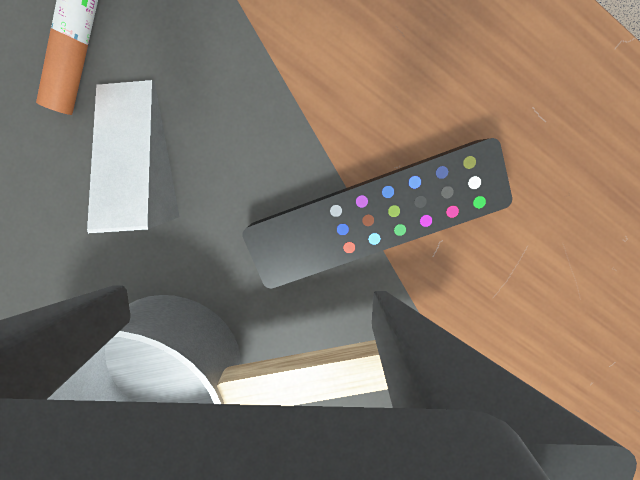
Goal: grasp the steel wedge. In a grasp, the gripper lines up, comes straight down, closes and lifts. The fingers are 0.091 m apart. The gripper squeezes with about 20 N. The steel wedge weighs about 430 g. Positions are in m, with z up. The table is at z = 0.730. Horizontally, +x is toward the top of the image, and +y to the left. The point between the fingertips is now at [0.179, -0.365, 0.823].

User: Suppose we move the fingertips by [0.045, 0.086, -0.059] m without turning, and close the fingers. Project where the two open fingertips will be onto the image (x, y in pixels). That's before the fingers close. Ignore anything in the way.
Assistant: [21, 173] and [193, 176]

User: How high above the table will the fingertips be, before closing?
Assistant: 0.034 m

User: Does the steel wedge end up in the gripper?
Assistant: No.

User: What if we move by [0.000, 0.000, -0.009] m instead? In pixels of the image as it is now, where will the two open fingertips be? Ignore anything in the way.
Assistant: [142, 293] and [369, 297]

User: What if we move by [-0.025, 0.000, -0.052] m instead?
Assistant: [192, 303] and [356, 306]

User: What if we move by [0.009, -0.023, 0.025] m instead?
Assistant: [149, 313] and [467, 320]

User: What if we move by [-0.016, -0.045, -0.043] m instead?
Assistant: [269, 295] and [445, 299]
